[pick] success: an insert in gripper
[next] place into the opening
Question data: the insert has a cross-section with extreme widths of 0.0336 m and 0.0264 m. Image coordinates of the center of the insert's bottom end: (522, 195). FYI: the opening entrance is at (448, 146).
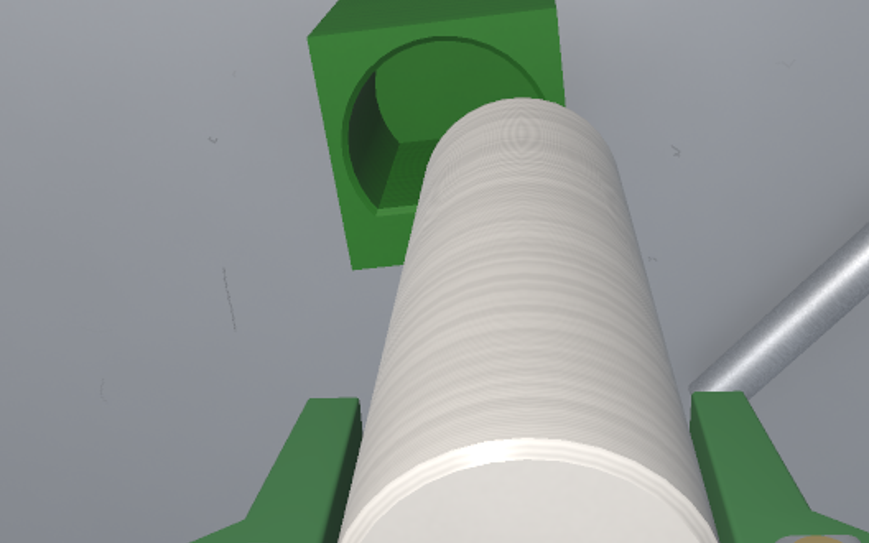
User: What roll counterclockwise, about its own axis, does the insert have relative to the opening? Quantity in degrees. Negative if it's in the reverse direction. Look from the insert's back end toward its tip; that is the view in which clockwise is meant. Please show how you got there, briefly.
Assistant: Across its tip, its midline runs from (431, 196) to (613, 193)
Matched to the opening, that would run from (431, 205) to (612, 185)
So it's rolled about 5° clockwise
Answer: -5
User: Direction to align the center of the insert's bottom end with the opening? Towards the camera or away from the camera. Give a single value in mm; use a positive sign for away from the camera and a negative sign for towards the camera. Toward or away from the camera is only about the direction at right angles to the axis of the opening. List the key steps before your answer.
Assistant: Tip at (522, 195), opening at (448, 146)
Gap along the axis ≈ 1.8 mm
Pushed straight in, it lands at (522, 191)
Its miss has a component of 39.0 px away from the camera
Scale that way ≈ 5.73 px/mm
Offset = 39.0 / 5.73 = 6.8 mm
Answer: -6.8
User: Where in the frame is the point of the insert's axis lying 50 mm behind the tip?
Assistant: (524, 314)
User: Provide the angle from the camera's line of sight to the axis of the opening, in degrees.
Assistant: 16°
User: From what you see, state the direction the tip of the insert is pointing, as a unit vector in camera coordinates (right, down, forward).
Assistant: [0.00, -0.47, 0.88]
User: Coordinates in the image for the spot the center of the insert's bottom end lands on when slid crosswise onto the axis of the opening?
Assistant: (448, 149)
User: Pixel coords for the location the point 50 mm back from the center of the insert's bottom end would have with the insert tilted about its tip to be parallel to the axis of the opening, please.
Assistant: (524, 314)
